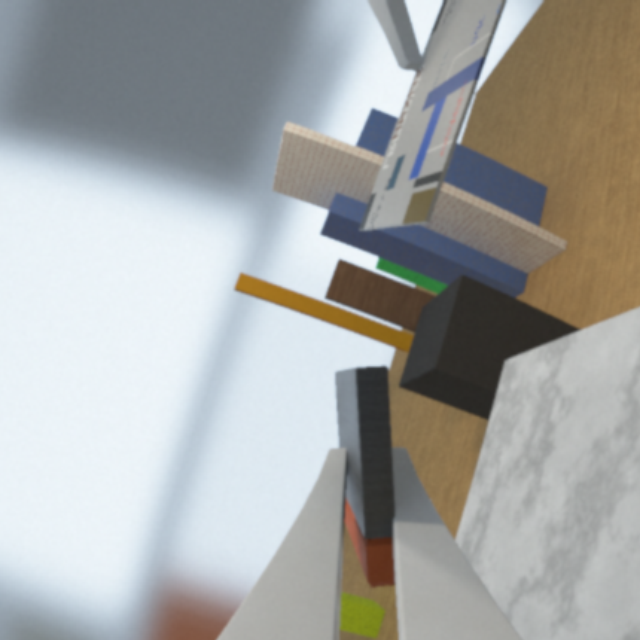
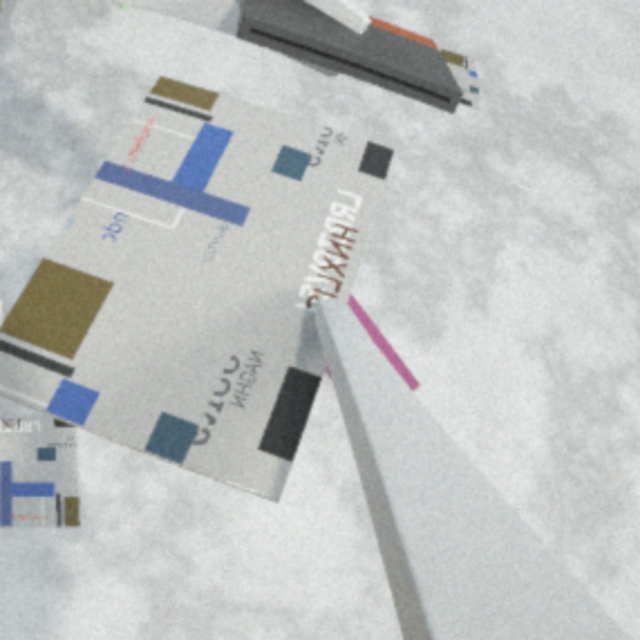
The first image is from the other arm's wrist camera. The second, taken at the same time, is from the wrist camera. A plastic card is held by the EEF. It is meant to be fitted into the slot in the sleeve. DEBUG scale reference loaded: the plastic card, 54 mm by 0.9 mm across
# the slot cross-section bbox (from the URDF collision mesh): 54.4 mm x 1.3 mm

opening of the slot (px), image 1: (355, 368)
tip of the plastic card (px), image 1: (386, 227)
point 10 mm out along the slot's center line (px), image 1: (353, 329)
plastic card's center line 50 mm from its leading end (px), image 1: (453, 40)
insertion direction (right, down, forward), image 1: [0.05, 0.99, 0.12]
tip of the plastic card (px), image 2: (275, 111)
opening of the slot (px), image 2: (352, 64)
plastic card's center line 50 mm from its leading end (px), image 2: (196, 277)
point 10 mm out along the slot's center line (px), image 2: (356, 78)
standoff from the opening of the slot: 31.6 mm
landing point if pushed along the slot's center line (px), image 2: (274, 64)
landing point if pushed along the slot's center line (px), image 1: (394, 365)
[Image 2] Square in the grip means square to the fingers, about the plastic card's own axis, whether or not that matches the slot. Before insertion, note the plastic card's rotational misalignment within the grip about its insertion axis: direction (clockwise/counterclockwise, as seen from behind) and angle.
Clockwise, 3°
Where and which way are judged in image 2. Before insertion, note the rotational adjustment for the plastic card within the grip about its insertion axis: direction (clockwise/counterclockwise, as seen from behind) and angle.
Counterclockwise, 3°
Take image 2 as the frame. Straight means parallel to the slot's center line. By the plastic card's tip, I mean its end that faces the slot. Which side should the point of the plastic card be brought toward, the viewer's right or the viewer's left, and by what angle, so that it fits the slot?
The viewer's left, 19°
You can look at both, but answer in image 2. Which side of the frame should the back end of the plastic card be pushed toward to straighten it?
Right
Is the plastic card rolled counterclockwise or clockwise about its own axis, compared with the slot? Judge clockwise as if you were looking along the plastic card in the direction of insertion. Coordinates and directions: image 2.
counterclockwise
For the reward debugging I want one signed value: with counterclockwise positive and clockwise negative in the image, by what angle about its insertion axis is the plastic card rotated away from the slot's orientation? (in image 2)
8°
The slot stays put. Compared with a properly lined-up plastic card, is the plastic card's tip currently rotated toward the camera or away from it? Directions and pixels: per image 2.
The tip is rotated 13° toward the camera.
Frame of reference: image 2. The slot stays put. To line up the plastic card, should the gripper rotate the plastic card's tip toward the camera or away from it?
Rotate the tip 13° away from the camera.
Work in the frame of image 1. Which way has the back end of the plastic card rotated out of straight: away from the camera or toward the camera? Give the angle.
Toward the camera, 8°
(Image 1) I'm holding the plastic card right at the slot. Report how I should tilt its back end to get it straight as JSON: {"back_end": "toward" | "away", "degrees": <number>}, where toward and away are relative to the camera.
{"back_end": "away", "degrees": 8}
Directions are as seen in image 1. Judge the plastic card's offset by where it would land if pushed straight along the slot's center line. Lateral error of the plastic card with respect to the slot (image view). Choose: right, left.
Right
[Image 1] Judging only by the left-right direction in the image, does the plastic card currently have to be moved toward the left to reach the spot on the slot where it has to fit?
Yes
